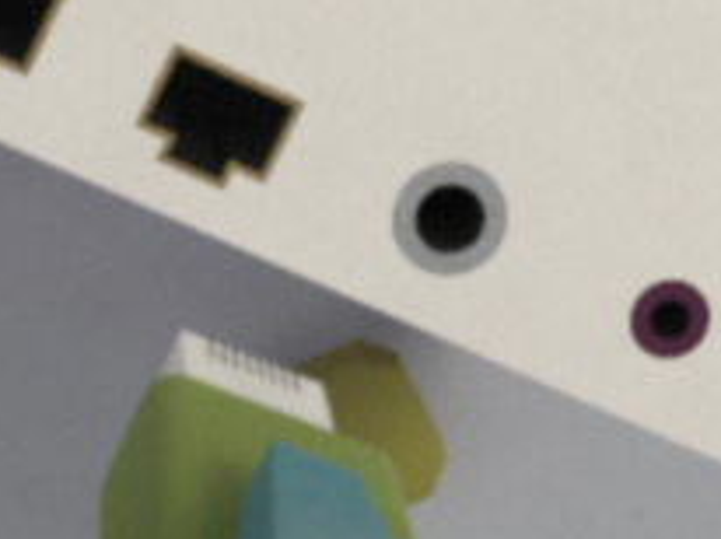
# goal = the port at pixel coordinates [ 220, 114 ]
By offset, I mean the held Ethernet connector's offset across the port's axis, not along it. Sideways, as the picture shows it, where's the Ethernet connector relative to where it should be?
Too far left
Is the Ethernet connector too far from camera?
Yes
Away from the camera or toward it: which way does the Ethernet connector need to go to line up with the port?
toward
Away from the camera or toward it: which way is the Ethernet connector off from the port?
away
